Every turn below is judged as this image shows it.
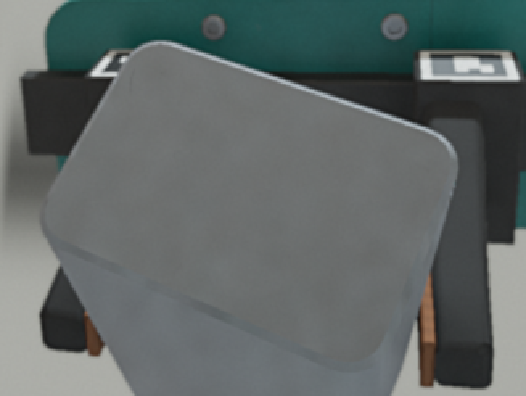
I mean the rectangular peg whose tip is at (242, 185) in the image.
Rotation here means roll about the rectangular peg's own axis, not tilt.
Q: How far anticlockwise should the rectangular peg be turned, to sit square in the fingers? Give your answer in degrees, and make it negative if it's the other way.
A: +19
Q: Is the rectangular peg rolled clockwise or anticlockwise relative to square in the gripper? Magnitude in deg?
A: Clockwise, 19 deg
